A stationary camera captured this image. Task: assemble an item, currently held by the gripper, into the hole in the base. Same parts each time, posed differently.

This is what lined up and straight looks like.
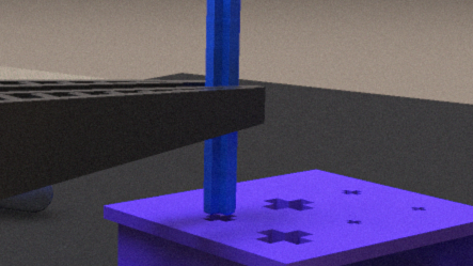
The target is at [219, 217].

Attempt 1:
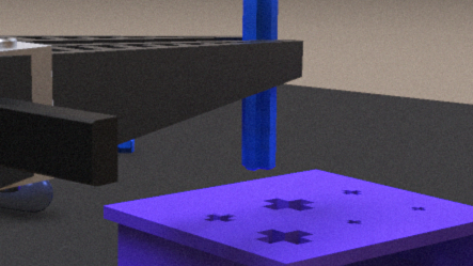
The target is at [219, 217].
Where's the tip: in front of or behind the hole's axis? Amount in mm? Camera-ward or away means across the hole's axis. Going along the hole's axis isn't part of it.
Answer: behind, 7.0 mm
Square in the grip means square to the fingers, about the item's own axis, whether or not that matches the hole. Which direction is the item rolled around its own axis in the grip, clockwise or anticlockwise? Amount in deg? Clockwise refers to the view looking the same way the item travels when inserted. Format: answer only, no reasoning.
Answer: anticlockwise, 7°
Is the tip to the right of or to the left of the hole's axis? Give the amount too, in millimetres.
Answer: right, 9.6 mm
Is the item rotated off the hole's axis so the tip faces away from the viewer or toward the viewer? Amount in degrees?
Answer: away, 2°

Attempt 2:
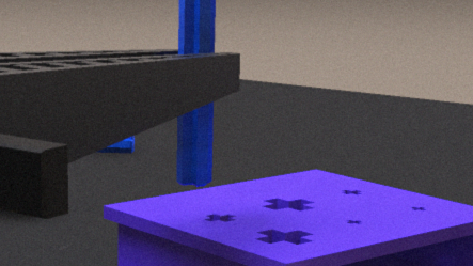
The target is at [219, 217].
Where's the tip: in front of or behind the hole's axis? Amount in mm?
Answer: in front, 4.7 mm
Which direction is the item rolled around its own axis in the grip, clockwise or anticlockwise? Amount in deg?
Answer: clockwise, 26°
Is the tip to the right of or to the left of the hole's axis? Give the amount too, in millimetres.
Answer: left, 6.4 mm
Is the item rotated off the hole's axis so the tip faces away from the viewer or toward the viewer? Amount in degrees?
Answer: 0°
